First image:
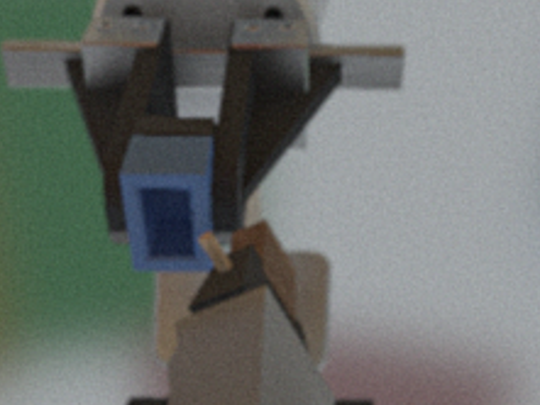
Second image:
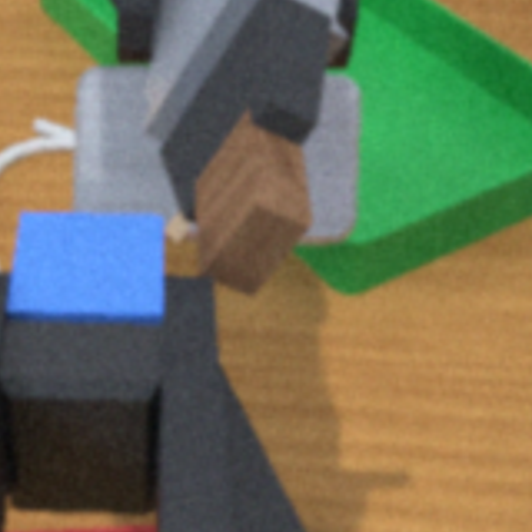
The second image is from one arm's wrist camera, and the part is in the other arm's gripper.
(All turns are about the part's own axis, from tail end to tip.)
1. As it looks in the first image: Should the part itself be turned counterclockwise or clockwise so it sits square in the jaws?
clockwise
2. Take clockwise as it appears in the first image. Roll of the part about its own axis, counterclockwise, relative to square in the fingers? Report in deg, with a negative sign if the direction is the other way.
26.4
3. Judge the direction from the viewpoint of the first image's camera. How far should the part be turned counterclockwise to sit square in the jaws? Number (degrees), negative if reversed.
-26.4
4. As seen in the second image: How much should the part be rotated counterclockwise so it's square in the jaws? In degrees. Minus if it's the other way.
26.4
